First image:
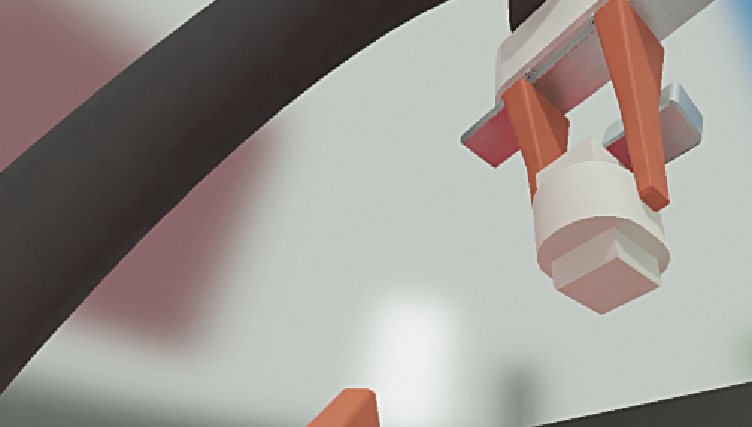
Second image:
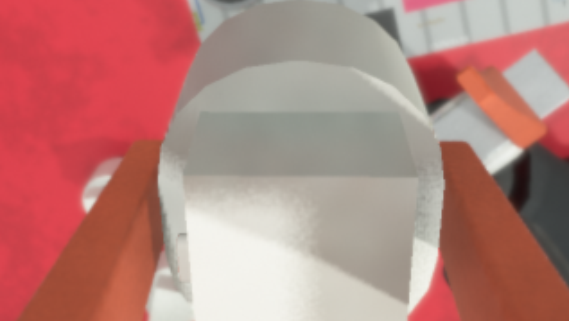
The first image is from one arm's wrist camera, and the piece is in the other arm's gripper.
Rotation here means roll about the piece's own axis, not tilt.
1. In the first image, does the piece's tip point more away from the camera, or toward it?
Toward

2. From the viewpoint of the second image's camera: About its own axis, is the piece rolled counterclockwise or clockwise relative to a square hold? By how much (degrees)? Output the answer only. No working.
0 degrees
